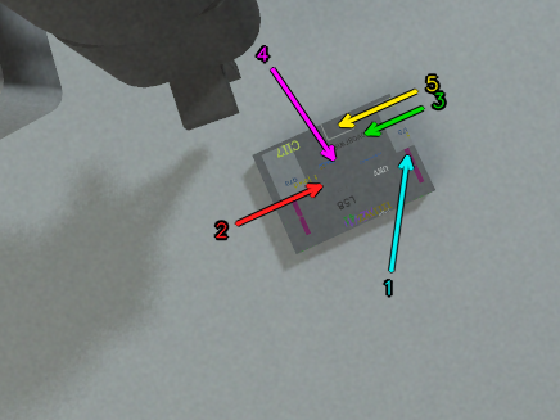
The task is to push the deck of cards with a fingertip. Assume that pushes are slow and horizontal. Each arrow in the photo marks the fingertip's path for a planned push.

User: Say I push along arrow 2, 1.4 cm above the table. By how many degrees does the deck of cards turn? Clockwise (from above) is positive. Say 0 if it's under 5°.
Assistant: 0
